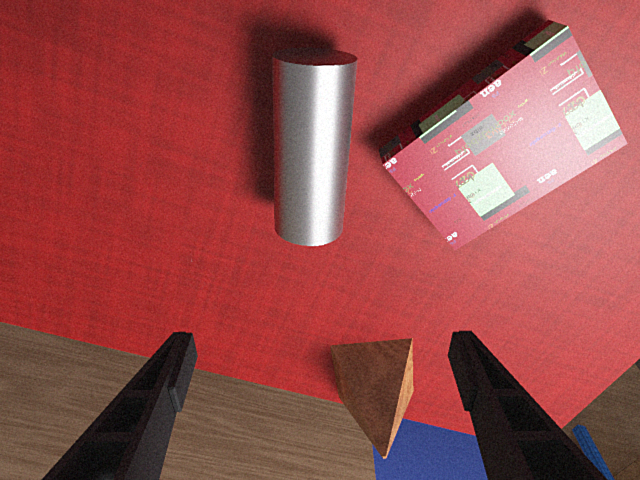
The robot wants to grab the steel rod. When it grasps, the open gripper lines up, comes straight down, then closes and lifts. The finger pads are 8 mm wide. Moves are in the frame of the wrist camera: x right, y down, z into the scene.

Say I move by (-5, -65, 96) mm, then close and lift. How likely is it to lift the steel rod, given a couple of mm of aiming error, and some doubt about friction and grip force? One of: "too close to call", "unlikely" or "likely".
too close to call

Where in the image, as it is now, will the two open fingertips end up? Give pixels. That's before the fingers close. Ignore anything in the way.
(241, 155) and (378, 155)

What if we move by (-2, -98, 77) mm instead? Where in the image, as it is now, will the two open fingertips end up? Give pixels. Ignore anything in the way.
(241, 67) and (391, 66)

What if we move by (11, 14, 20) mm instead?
(251, 377) and (466, 376)

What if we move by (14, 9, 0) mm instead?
(252, 379) and (506, 379)
